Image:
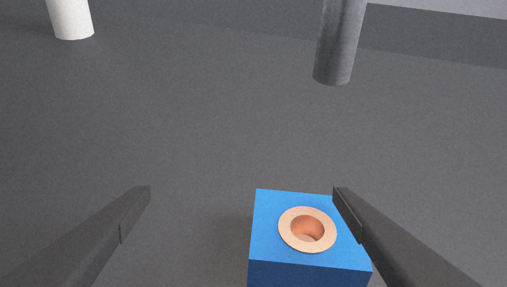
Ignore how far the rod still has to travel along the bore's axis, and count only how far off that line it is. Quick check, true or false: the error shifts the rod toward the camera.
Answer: False

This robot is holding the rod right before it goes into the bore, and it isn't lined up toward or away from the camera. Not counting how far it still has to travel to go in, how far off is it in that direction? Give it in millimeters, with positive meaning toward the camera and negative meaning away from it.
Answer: -29 mm

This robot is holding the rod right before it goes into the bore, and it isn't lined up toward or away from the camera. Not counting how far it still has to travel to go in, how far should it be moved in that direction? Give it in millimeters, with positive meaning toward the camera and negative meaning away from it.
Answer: +29 mm
